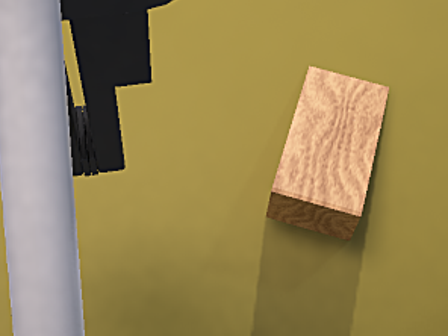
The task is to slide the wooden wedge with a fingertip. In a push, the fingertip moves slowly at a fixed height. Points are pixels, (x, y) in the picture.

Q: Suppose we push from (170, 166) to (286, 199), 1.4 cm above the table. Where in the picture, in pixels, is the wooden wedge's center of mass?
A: (325, 163)

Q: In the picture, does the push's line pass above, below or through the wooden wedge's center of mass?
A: Below it

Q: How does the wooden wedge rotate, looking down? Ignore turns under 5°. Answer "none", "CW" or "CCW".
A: CCW
